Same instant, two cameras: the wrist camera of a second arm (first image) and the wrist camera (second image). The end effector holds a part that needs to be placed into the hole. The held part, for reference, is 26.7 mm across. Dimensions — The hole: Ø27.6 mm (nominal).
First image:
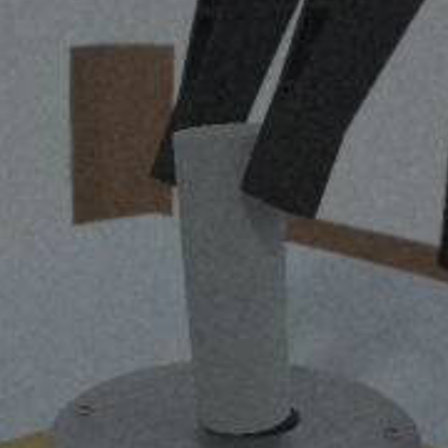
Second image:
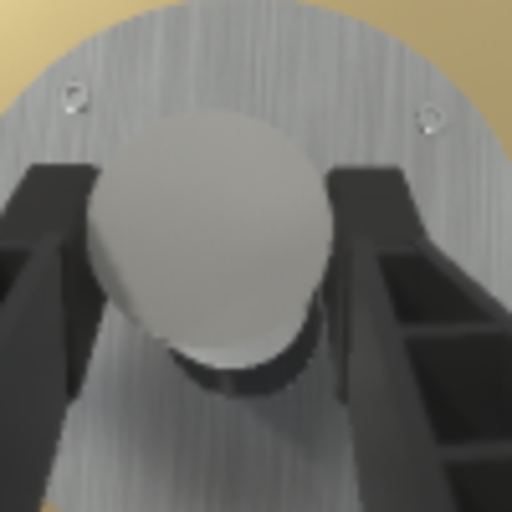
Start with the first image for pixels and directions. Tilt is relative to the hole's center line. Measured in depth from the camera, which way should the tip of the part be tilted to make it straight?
Toward the camera

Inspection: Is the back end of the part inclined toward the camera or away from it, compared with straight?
The back end is inclined 5° toward the camera.

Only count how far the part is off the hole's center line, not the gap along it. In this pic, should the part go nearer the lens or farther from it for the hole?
Farther

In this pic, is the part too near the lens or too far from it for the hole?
Too near

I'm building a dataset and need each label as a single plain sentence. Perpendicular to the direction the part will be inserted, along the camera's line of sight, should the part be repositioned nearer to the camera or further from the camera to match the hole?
It should be repositioned further from the camera.

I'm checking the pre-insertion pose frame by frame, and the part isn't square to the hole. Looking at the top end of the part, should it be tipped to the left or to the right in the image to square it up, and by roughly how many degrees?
To the right, about 4°

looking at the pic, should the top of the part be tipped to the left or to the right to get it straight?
right

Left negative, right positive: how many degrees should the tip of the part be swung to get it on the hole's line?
-4°

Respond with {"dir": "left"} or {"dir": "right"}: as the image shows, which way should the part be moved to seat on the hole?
{"dir": "right"}

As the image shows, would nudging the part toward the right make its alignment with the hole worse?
No

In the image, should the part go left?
No
